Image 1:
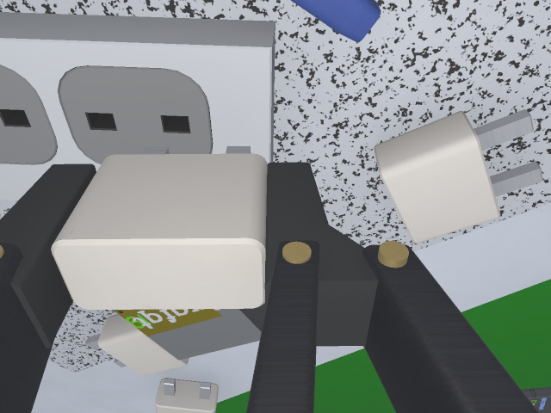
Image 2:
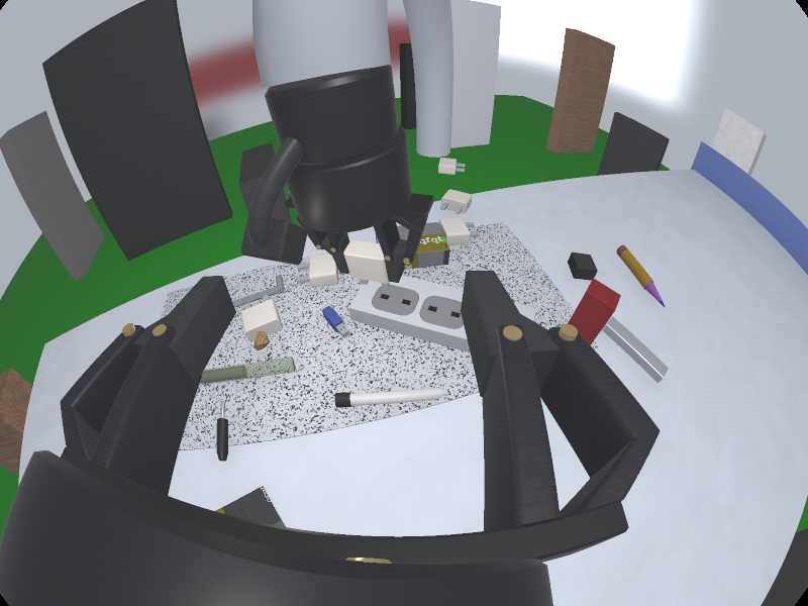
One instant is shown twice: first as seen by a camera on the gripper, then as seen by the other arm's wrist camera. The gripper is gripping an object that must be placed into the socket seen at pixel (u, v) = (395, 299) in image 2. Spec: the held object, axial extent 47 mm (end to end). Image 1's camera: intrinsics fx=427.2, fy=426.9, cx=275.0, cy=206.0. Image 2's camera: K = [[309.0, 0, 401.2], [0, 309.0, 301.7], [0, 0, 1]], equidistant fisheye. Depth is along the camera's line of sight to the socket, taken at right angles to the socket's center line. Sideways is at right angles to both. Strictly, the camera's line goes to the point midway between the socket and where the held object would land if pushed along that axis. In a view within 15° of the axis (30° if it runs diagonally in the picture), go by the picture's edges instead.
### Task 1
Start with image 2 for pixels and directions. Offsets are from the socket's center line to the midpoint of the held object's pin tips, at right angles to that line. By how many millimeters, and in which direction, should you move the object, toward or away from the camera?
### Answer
8.9 mm toward the camera
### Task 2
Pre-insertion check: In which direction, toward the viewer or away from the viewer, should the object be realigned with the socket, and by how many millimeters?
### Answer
Toward the viewer, 8.9 mm
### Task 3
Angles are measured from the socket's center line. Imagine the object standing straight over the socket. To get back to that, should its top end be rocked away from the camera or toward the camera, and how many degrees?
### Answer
Away from the camera, 4 degrees.
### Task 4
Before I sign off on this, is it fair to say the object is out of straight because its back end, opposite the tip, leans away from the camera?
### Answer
No
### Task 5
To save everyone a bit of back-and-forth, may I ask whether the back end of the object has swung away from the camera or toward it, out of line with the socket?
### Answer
Toward
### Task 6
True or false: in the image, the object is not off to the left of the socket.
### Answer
False
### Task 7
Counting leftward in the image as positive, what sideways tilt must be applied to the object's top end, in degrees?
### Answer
-5°
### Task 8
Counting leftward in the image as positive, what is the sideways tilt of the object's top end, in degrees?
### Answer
5°
